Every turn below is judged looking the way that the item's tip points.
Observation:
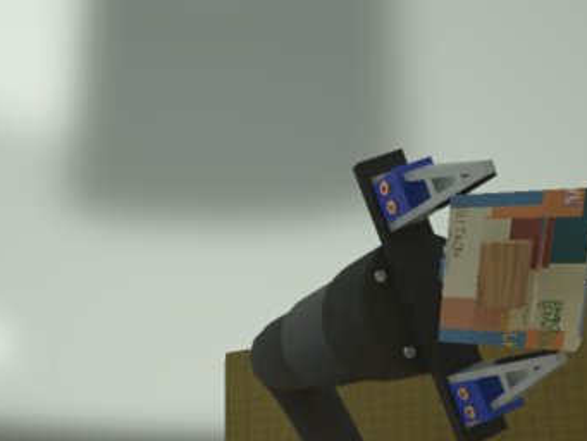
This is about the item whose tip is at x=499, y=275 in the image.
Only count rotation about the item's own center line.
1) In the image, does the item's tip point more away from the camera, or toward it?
toward
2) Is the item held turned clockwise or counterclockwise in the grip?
counterclockwise
